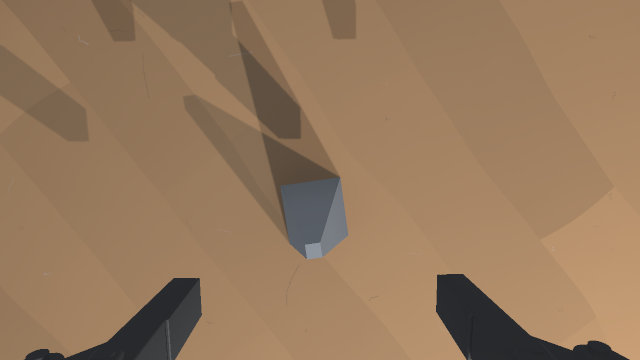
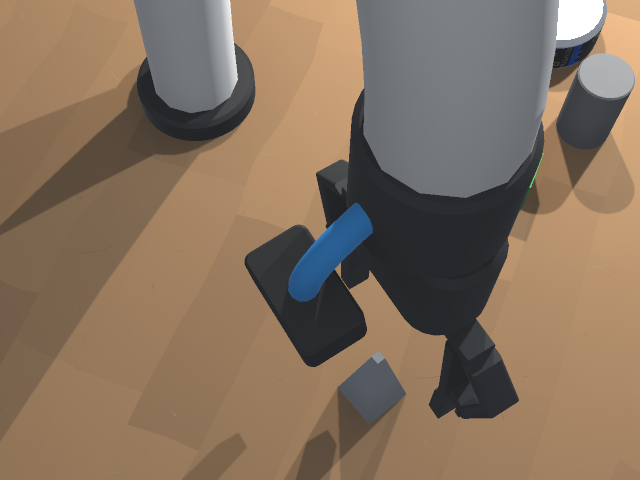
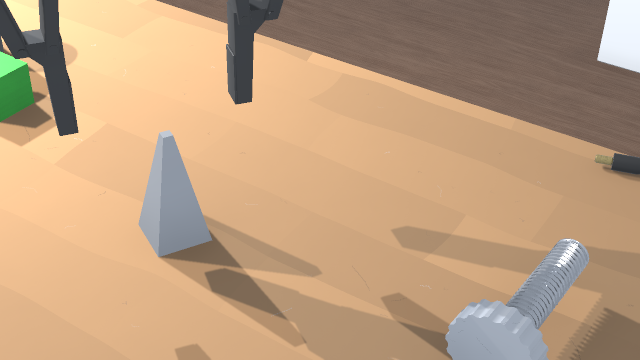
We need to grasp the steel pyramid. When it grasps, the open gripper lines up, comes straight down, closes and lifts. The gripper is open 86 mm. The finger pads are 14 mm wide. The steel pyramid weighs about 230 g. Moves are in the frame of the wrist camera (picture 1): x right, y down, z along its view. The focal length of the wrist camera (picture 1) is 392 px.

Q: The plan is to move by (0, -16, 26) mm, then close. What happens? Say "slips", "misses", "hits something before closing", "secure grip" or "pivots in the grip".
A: secure grip

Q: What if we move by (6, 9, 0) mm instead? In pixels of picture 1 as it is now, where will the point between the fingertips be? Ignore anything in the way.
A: (335, 318)

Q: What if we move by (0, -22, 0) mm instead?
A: (318, 233)

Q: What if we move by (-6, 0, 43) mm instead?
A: (307, 268)

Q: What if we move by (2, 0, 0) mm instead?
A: (325, 294)

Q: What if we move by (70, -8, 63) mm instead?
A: (451, 244)

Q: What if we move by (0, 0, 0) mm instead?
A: (319, 294)
